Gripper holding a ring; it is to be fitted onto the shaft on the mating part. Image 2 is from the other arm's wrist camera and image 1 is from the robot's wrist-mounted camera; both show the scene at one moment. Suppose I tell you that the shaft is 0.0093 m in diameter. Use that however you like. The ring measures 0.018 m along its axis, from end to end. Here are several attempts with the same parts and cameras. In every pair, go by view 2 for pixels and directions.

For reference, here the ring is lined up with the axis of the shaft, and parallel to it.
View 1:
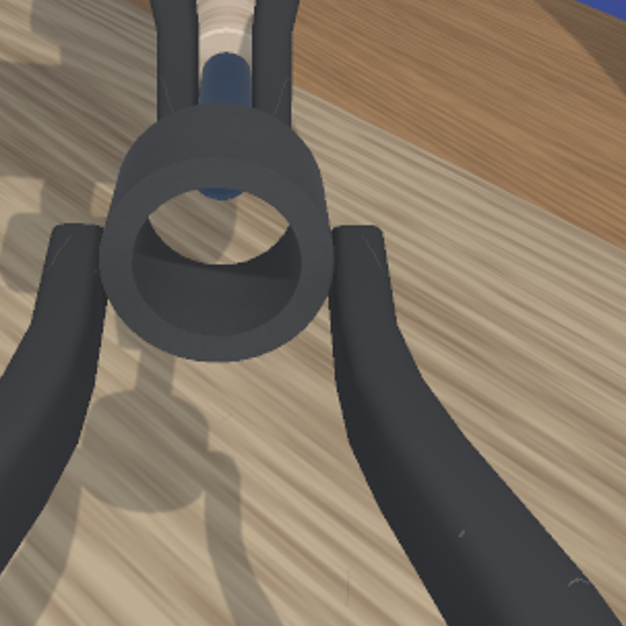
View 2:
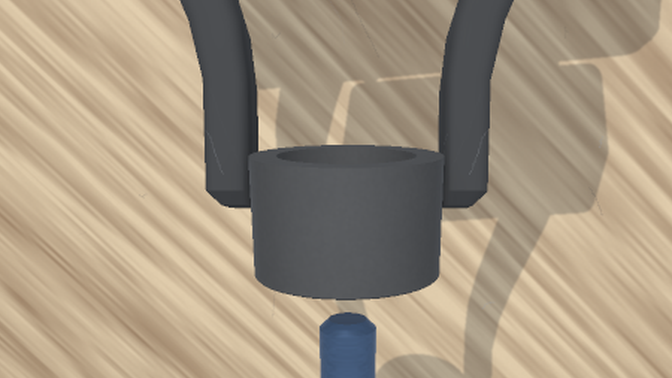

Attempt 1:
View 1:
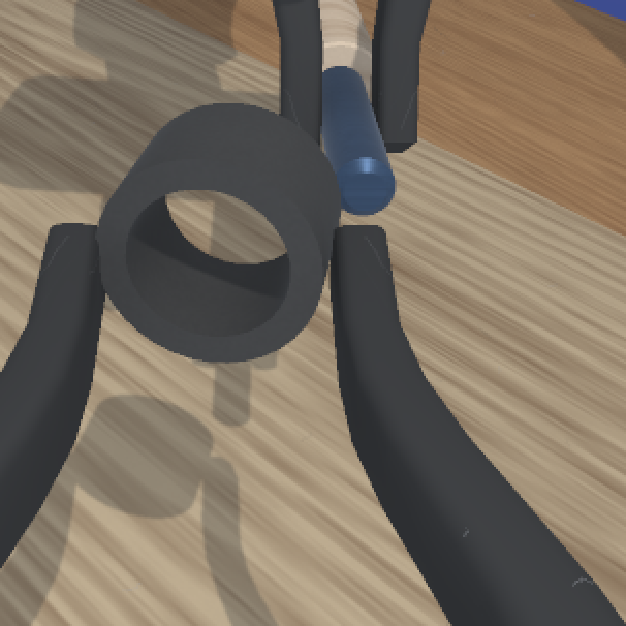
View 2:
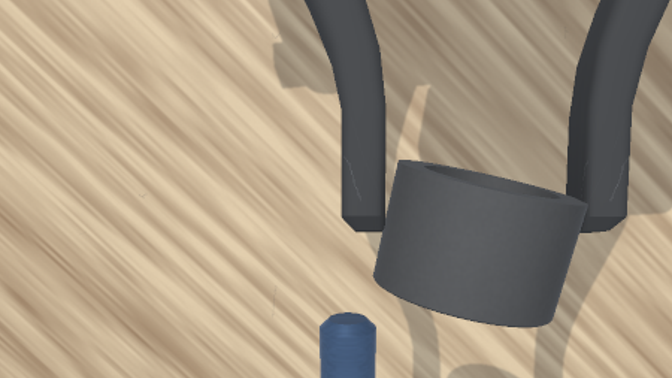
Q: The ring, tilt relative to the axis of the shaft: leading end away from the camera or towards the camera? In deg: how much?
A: 2.9° towards
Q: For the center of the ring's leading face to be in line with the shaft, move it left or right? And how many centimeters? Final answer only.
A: 1.83 cm left
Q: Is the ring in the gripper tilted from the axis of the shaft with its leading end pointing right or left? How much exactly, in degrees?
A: 11.7° left
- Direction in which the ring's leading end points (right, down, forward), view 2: [-0.21, 0.92, 0.33]

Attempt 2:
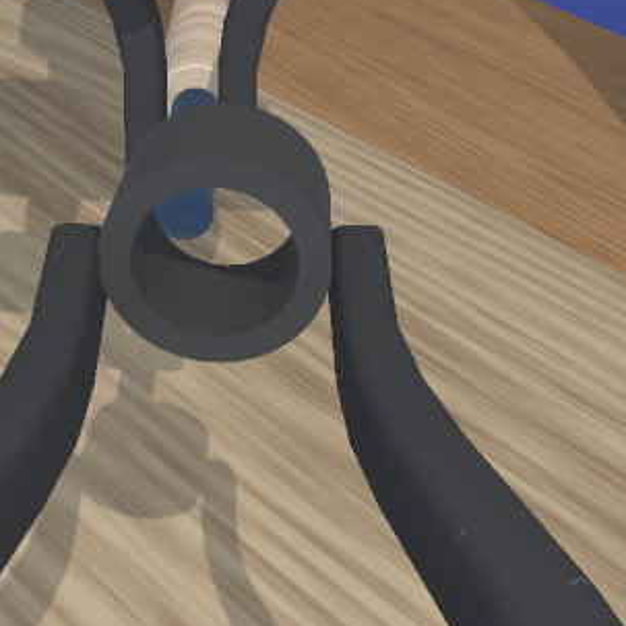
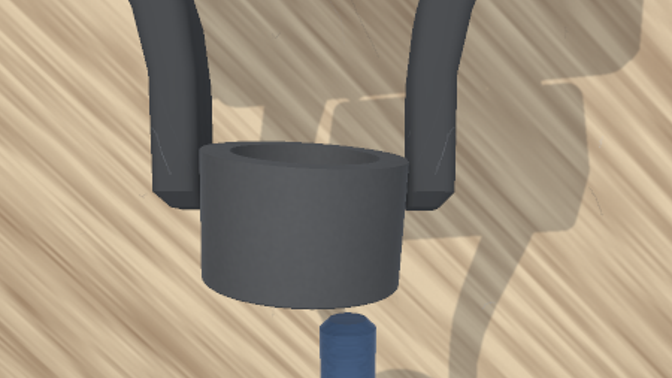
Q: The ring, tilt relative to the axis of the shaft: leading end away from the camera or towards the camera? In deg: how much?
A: 0.2° away
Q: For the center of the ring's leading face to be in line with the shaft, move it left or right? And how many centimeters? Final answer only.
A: 0.71 cm right
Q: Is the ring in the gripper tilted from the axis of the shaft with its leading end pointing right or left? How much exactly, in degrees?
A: 3.7° left
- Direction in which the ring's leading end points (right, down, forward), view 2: [-0.06, 0.92, 0.38]
